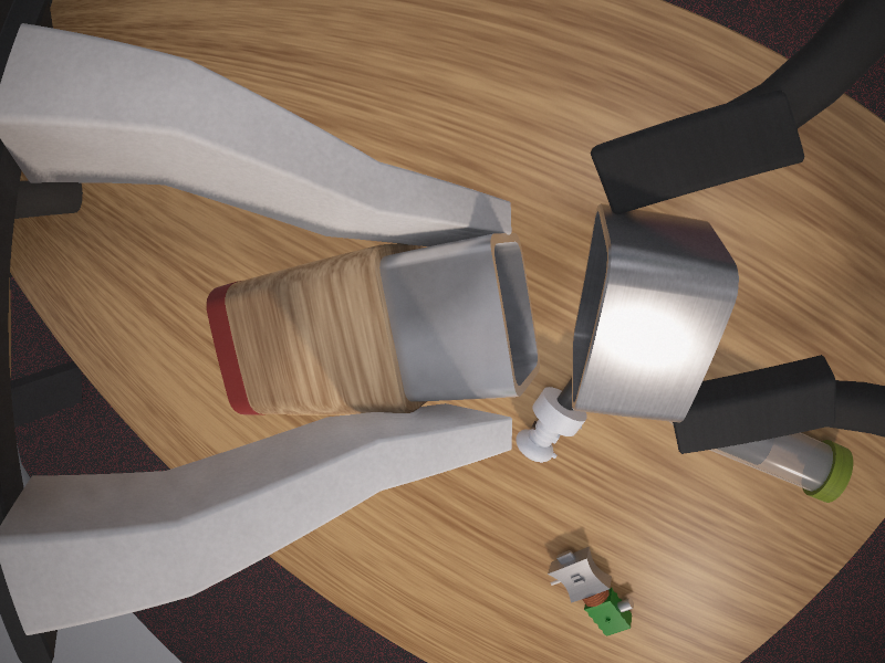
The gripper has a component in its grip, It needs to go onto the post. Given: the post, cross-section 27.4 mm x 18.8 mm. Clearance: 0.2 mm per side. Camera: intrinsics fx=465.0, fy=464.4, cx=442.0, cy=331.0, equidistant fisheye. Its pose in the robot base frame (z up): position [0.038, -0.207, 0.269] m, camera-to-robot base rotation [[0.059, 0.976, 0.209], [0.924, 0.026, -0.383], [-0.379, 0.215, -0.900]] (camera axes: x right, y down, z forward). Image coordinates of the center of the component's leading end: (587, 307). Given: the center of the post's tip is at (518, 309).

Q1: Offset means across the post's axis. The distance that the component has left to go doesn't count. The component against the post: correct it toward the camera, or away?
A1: away
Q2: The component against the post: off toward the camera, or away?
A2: toward the camera
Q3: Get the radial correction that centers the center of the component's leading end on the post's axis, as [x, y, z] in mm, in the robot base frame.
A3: [-0.5, 0.1, -3.9]
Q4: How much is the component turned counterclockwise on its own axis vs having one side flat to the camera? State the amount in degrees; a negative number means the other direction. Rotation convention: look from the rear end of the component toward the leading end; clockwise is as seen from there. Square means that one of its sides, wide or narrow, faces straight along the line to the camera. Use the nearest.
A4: 33
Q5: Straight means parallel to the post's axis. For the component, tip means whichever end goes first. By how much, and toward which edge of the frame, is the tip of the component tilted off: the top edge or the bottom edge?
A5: 14° toward the top edge
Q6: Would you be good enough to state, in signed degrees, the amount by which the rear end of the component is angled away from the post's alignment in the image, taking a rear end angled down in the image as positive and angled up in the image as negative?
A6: +14°
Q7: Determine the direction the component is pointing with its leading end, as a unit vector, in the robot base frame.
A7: [-0.15, -0.97, 0.19]
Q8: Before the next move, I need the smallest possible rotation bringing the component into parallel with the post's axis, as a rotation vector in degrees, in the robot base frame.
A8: [13, 1, 16]
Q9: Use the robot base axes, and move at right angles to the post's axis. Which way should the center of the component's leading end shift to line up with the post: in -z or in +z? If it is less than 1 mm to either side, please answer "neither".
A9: -z
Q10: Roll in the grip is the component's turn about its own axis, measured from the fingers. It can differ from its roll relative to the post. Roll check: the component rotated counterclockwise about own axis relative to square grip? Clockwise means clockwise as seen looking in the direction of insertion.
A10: Yes
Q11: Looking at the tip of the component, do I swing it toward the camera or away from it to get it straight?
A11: Away
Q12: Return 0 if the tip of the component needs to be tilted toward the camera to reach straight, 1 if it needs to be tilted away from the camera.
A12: 1
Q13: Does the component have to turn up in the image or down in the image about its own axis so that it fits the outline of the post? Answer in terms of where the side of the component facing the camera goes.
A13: Up
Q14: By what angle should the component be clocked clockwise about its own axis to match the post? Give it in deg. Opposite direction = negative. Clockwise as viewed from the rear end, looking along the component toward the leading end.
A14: 25
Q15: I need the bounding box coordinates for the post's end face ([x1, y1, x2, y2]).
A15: [488, 232, 541, 401]
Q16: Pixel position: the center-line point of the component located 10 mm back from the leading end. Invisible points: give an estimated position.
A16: (646, 315)
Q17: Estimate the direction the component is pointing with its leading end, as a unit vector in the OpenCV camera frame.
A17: [-0.98, -0.13, 0.17]
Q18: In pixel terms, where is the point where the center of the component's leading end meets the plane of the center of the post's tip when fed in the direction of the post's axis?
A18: (513, 316)
